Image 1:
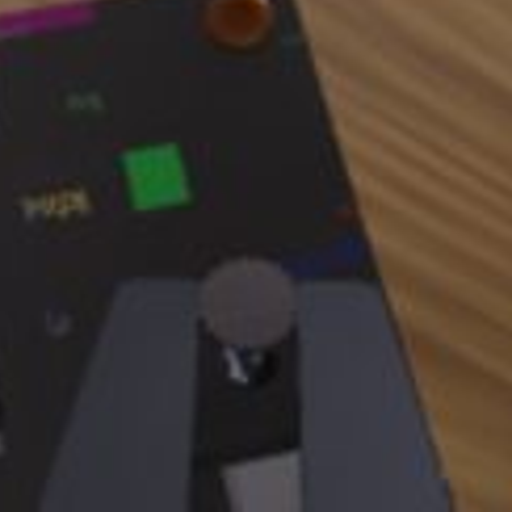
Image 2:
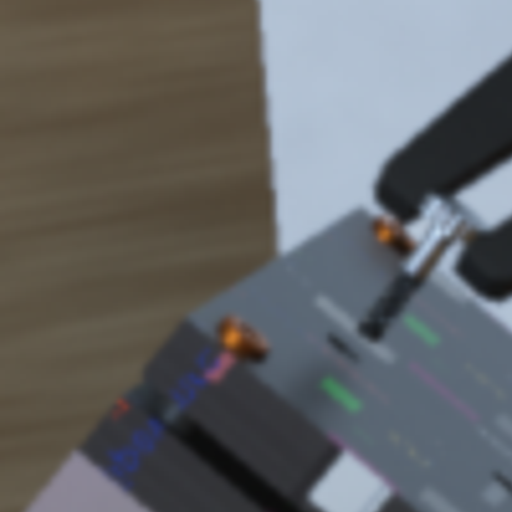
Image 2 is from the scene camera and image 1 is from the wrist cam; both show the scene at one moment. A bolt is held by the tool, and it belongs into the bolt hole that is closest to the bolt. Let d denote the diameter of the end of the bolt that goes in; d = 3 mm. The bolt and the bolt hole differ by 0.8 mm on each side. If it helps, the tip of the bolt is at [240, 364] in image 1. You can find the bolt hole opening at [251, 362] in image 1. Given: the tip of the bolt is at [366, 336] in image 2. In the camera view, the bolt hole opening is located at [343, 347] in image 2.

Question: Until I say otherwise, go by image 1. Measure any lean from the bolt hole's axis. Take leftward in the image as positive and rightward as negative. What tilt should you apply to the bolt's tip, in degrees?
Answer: -2°
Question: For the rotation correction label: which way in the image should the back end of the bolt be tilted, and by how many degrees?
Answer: Left, 2°
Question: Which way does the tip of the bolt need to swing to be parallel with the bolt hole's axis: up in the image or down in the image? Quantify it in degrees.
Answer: up, 2°
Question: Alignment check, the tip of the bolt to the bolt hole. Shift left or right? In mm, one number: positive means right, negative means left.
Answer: +0.9
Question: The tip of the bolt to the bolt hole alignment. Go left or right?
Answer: right
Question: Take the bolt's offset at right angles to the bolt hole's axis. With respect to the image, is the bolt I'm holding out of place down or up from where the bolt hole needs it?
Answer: down
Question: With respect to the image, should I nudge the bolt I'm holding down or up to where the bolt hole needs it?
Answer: up
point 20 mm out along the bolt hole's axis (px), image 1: [252, 298]
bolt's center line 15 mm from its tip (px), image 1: [248, 309]
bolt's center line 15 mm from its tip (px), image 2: [451, 221]
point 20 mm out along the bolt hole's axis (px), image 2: [465, 200]
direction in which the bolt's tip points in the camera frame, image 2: [-0.55, 0.76, 0.34]
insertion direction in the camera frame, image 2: [-0.59, 0.74, 0.32]
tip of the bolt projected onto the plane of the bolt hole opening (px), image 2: [351, 353]
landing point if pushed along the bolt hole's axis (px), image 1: [240, 371]
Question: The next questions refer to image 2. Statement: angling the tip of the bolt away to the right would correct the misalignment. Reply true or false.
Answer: false
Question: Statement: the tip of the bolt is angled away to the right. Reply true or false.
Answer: true
